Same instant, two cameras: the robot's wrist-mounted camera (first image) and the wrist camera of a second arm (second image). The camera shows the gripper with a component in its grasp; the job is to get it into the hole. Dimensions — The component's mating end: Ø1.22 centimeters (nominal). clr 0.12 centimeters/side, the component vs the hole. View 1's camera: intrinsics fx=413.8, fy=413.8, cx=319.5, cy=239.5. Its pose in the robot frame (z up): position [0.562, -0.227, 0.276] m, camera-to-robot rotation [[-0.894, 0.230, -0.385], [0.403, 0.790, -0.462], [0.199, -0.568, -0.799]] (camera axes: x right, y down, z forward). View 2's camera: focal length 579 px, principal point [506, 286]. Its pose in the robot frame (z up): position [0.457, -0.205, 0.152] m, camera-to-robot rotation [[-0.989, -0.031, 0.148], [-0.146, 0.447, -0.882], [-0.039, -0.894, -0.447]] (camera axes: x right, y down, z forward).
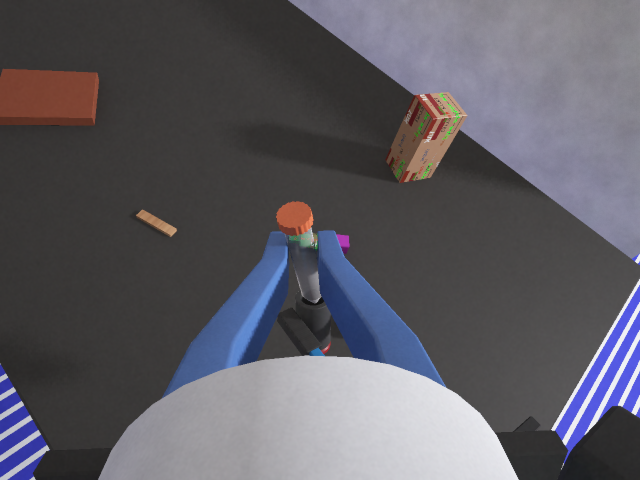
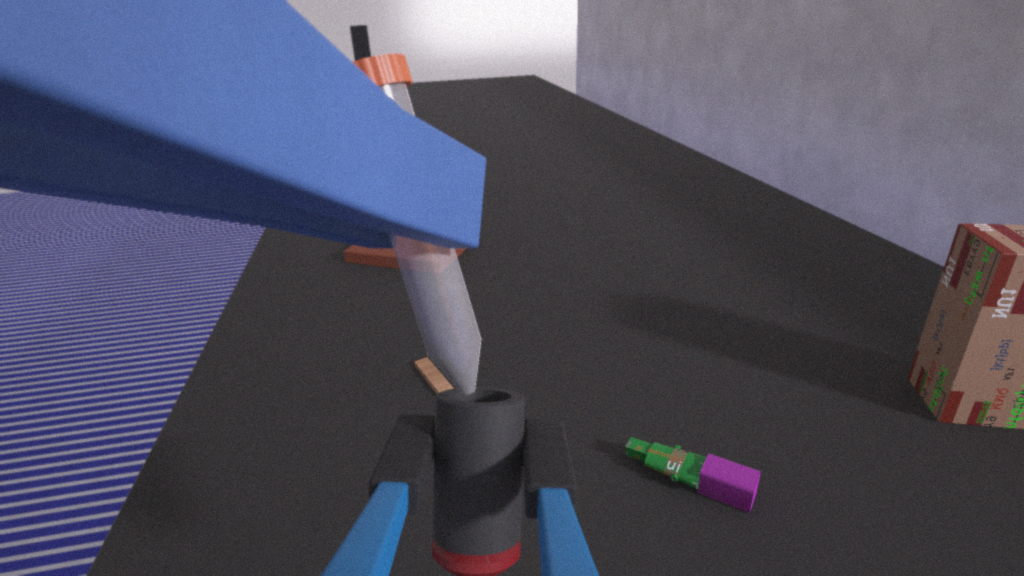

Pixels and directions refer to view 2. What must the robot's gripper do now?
Tilt the component's rear end 17° right and 11° away from the camera, pivoting on its tip. Move the component 2.7 mm right and 5.1 mm away from the camera. Then guide it straight in.
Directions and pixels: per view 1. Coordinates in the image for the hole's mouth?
[313, 297]
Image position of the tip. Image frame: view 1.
[314, 301]
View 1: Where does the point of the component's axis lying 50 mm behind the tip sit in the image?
[301, 245]
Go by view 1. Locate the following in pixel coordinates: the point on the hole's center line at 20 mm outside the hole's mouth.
[313, 268]
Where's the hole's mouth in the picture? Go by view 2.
[480, 395]
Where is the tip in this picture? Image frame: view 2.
[468, 391]
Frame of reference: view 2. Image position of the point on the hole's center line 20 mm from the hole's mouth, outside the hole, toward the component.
[482, 309]
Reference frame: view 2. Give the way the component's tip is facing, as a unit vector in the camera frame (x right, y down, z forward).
[0.26, 0.94, 0.22]
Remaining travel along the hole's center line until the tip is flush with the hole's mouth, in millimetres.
1.9 mm
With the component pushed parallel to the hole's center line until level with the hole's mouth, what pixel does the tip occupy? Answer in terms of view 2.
[468, 400]
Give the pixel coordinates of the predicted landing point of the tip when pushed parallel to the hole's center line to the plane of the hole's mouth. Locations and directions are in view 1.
[314, 303]
